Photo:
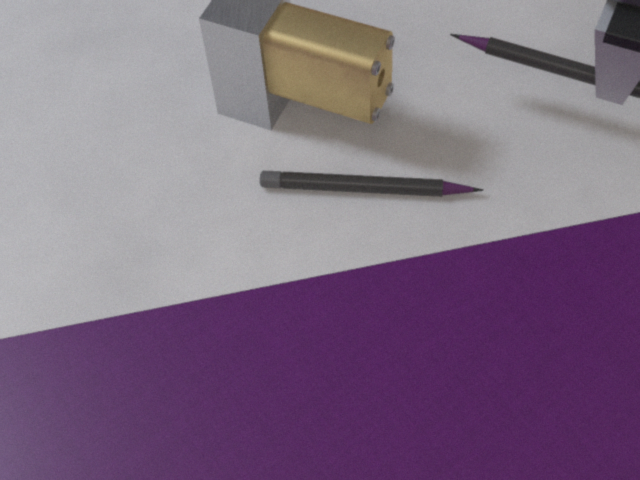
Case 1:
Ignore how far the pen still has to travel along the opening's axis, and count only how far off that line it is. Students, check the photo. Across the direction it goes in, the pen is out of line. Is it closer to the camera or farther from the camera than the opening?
Farther

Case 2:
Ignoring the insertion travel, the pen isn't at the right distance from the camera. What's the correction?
Bring it closer to the camera.

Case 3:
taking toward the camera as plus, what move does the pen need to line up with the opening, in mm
+34.0 mm

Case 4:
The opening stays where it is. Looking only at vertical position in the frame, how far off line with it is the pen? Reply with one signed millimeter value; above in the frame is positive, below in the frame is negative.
+29.0 mm

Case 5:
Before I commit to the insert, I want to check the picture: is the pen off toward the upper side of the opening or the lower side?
It's off toward the upper side in the picture.

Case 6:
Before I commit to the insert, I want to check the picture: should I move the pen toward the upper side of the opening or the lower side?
Move it toward the lower side in the picture.
